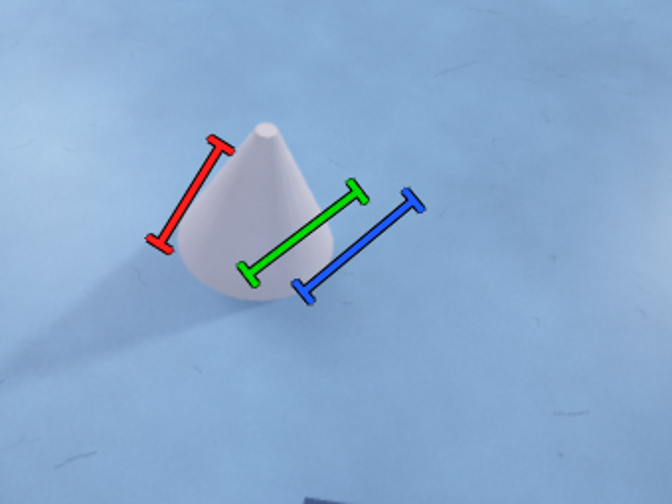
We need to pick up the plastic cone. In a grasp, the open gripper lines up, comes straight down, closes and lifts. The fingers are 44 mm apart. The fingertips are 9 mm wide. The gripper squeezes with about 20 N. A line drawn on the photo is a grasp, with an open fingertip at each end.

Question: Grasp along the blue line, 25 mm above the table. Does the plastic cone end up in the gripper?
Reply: No
